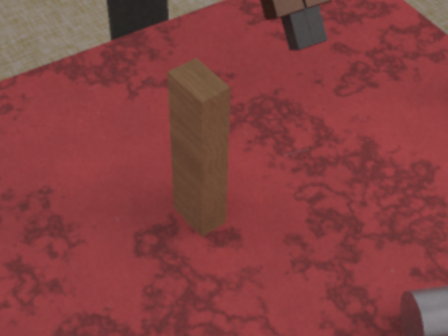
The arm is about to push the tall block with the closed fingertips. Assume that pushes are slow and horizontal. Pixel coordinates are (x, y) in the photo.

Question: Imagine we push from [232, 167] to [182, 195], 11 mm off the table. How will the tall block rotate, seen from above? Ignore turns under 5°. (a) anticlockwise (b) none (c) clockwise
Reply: a
